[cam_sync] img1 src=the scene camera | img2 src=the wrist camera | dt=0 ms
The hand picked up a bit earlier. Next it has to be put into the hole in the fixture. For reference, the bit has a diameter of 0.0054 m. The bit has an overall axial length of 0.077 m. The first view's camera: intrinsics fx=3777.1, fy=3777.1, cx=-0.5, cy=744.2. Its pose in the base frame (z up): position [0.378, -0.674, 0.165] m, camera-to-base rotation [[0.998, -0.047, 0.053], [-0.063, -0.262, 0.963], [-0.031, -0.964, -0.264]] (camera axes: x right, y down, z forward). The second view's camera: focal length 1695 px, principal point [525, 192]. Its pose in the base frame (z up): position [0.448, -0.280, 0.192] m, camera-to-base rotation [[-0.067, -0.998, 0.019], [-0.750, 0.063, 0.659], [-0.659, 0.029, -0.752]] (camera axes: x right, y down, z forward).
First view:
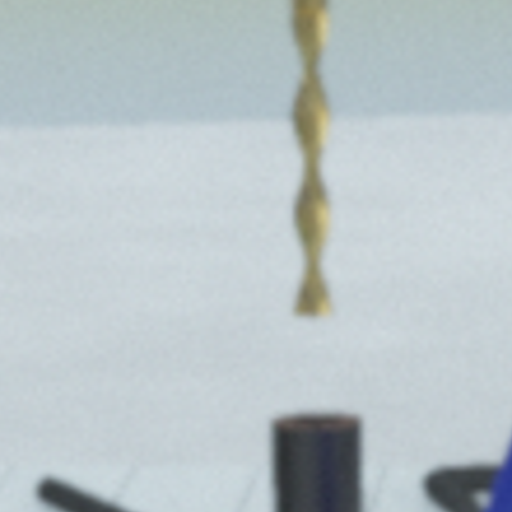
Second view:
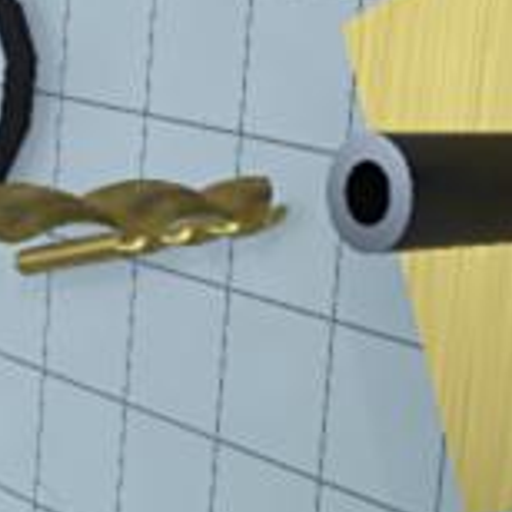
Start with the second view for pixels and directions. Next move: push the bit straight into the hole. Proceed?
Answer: Yes. It's lined up and straight, so slide it straight in.
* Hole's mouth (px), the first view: [317, 420]
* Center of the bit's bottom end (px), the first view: [313, 316]
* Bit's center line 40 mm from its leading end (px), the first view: [309, 28]
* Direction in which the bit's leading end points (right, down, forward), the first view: [0.03, 0.96, 0.26]
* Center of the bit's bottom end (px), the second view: [263, 202]
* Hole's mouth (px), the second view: [367, 193]
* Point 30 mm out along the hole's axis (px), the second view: [135, 202]
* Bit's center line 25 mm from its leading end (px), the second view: [46, 212]
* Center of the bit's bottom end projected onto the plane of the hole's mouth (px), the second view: [371, 197]
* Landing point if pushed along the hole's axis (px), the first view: [314, 420]
